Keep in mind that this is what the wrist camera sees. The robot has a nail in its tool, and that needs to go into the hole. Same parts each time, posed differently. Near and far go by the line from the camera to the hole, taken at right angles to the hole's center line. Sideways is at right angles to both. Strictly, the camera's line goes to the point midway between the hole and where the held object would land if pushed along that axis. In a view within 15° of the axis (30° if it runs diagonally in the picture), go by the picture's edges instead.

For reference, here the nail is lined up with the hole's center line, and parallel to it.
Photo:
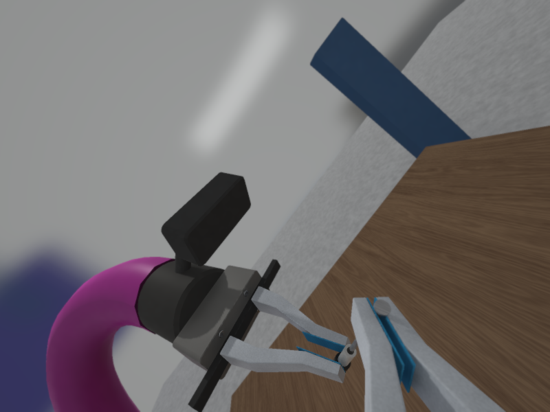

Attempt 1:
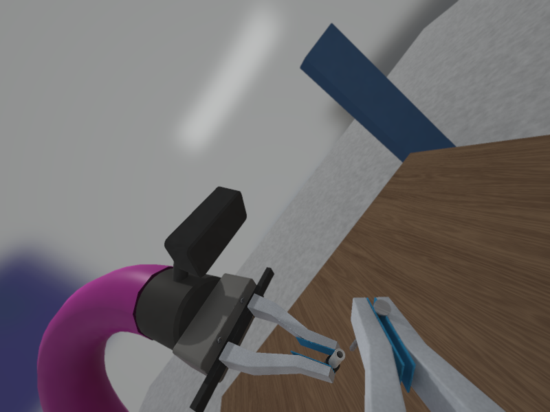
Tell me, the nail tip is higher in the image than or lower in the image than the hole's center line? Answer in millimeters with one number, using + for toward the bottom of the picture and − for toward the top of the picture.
2
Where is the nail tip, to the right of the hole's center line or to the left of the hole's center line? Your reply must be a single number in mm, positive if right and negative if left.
1
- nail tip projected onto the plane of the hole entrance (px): (342, 359)

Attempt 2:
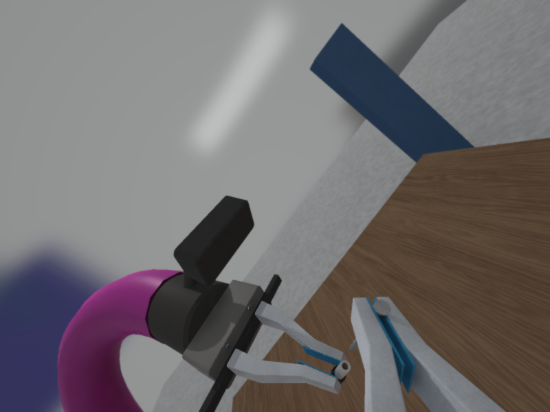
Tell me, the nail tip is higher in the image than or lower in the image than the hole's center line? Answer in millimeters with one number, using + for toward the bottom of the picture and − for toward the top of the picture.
-2
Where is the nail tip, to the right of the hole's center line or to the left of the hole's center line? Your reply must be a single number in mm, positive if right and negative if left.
-1
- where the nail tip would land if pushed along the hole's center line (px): (342, 361)

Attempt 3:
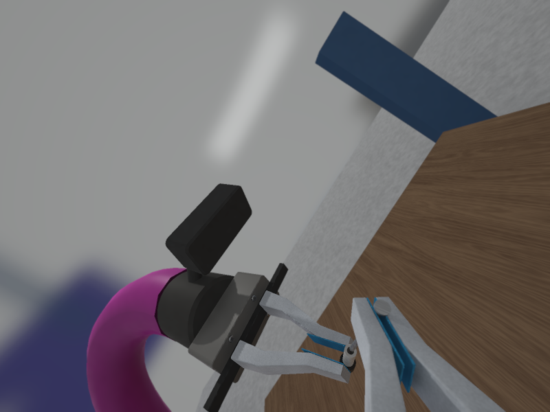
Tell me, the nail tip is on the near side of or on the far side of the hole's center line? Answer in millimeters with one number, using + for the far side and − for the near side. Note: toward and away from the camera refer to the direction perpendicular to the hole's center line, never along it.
0
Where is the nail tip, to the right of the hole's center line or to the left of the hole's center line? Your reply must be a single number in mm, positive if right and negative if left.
0
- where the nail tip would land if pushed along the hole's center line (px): (350, 350)

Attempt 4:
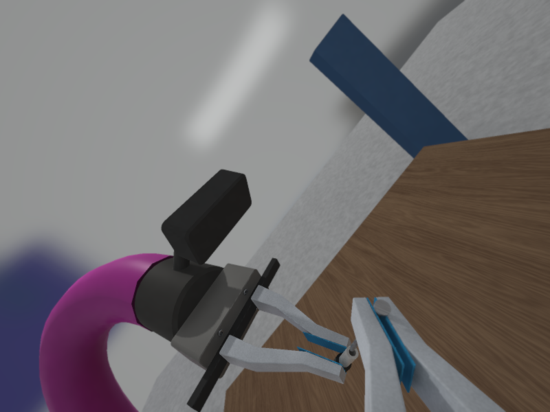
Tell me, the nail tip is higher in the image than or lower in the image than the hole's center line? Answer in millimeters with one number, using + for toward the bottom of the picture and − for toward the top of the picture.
-1
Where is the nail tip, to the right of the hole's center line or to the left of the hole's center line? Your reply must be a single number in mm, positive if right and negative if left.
-1
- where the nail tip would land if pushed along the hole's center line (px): (350, 350)

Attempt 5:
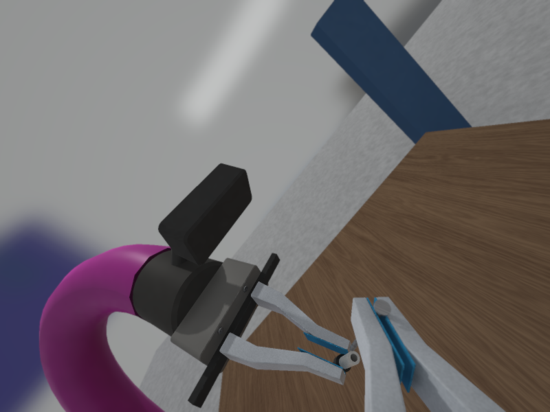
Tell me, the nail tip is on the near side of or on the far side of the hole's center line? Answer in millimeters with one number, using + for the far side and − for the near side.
-1
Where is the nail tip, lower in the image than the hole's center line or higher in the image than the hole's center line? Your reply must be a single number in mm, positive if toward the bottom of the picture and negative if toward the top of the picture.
-3
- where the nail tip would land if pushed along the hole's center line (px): (349, 351)

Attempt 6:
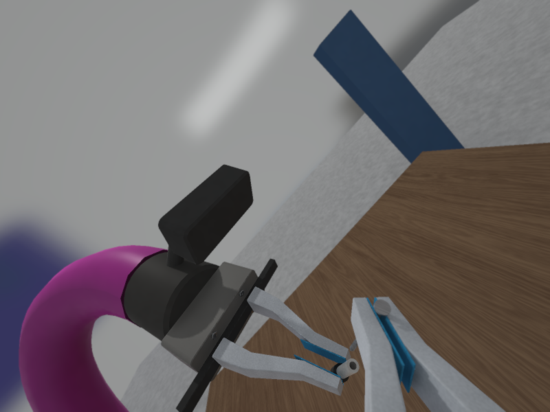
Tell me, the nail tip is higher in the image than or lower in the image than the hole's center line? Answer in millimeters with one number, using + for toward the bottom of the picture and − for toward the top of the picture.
-7
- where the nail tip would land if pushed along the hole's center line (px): (350, 350)

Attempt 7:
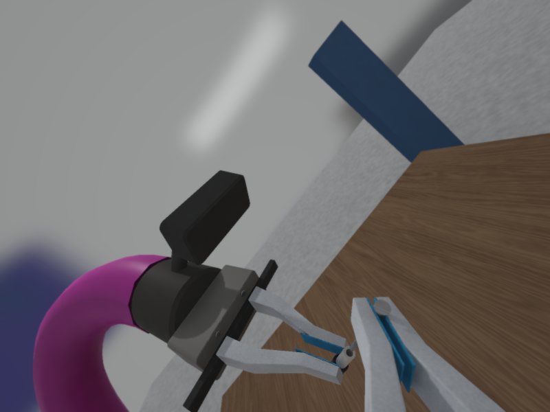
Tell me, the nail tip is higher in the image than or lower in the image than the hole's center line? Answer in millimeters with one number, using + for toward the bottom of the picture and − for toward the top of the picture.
-1
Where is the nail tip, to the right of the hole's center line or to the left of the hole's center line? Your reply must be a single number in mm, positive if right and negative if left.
1
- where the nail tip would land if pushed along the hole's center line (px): (350, 350)
